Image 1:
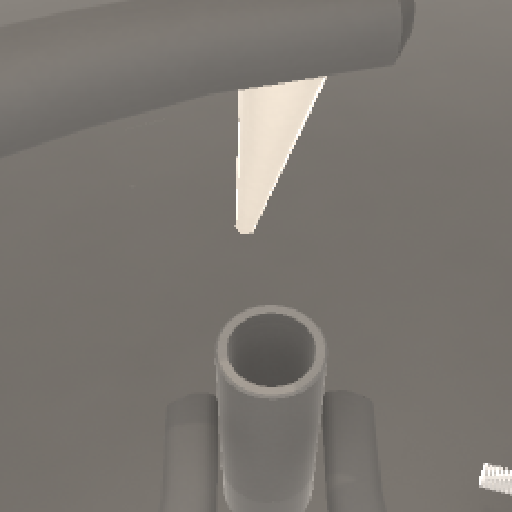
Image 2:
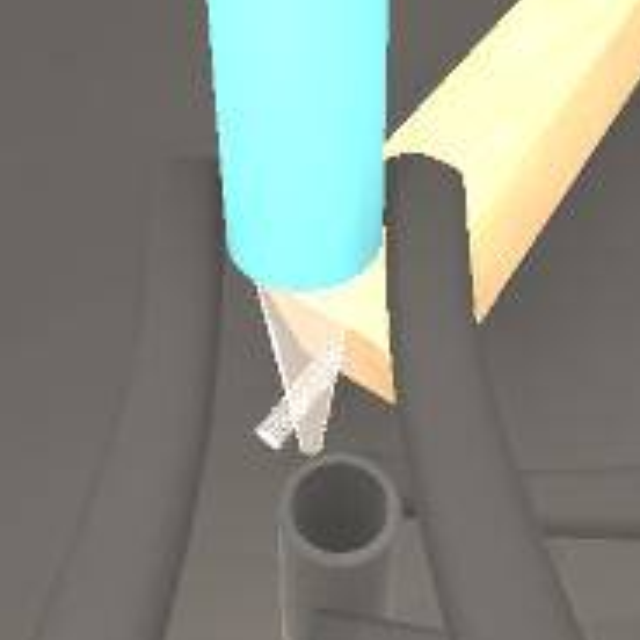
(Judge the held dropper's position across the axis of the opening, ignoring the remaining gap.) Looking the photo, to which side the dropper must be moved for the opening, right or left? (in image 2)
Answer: Right

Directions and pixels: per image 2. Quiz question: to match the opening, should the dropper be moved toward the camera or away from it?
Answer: Away from it

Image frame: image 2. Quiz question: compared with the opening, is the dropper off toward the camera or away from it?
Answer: Toward it

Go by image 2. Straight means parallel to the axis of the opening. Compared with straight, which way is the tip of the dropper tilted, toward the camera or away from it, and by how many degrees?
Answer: Toward the camera, 11.0°

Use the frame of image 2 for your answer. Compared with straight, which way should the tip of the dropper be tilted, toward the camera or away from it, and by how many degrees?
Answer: Away from the camera, 11.0°

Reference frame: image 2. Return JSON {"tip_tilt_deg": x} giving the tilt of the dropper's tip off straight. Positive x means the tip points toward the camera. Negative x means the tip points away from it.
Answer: {"tip_tilt_deg": 11.0}
